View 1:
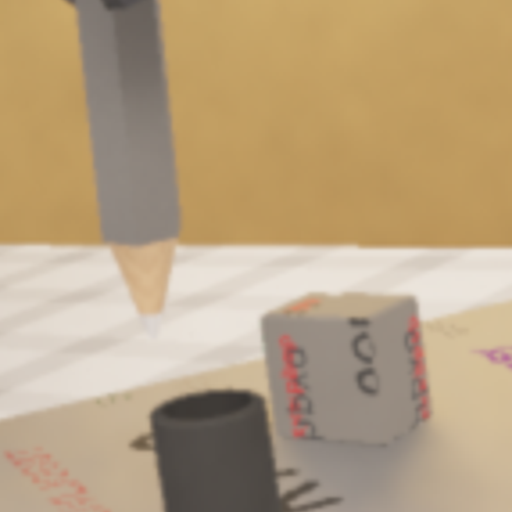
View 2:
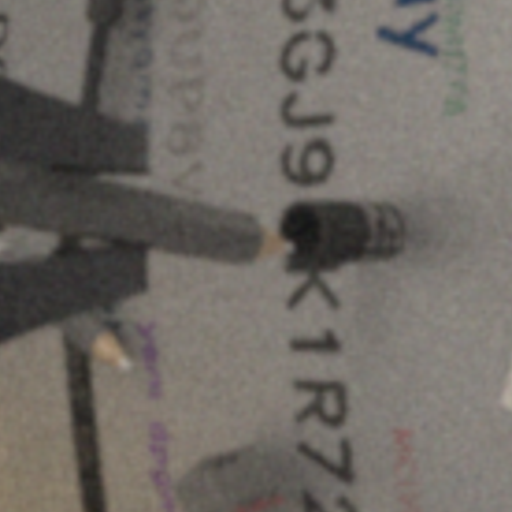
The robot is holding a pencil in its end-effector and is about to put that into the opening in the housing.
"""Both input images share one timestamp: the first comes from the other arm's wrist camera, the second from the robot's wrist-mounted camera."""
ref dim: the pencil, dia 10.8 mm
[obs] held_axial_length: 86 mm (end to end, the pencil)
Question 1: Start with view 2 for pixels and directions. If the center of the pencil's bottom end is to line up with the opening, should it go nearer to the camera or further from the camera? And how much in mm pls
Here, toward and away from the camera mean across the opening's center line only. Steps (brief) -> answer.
View 2: leading end at (290, 248), opening at (301, 233)
View 1: leading end at (153, 337), opening at (207, 405)
Let g be the gap along the axis, d the offset away from view 2's camera, and s the offset downward in view 2
s ≈ 3.2 mm
In view 2 it looks 2.3 mm out along the axis: 0.64 g + 0.77 d - 0.01 s = 2.3
In view 1 it looks 9.3 mm out along the axis: 0.96 g + 0.09 d + 0.26 s = 9.3
Solving: g = 9.3 mm, d = -4.7 mm
Final answer: Further, 4.7 mm
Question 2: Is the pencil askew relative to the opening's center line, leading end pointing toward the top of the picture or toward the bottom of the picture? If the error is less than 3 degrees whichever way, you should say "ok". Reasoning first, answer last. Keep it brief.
Leading end at (290, 248)
50 mm back along its center line: (105, 211)
If it were straight, that would be at (104, 257)
The difference has a component of 46.0 px toward the top of the picture
At about 6.07 px/mm, that's 46.0 / 6.07 = 7.6 mm
Its tail end leans asin(7.6 / 50) = 9° that way, so its leading end points toward the bottom of the picture
Final answer: Down
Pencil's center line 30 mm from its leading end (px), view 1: (128, 103)
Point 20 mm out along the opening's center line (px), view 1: (183, 248)
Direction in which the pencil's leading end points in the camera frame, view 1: [0.12, 0.95, 0.29]
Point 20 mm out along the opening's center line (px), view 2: (239, 235)
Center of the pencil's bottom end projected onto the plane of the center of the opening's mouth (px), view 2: (317, 247)
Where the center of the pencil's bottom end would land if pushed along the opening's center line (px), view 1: (164, 407)
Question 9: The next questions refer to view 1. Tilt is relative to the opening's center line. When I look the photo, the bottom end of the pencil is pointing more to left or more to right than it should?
left
